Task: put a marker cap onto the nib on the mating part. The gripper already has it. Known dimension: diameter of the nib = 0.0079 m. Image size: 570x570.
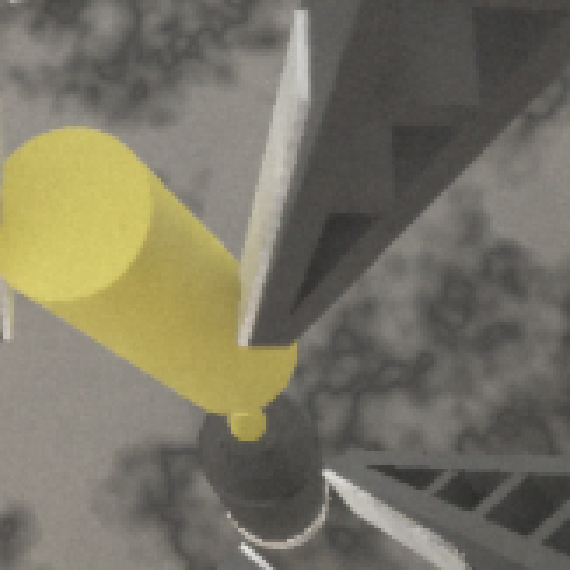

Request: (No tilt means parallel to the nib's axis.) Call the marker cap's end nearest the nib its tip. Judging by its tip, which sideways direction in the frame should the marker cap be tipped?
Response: Left

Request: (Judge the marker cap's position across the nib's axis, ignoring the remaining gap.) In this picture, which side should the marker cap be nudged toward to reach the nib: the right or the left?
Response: It should be nudged toward the left.

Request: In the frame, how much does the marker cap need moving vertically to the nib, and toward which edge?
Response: 1.3 mm, toward the top edge
